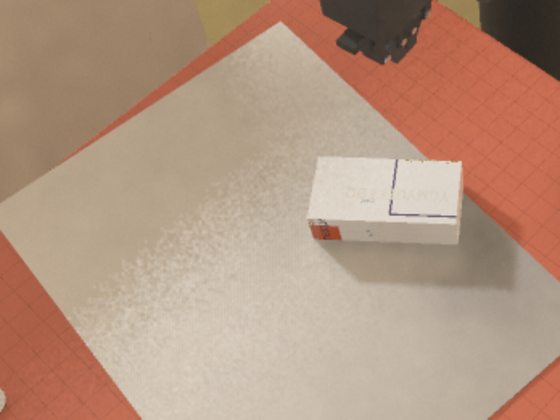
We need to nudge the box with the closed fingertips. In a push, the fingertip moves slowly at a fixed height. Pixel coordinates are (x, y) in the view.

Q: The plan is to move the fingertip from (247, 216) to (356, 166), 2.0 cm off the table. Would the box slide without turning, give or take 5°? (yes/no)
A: no
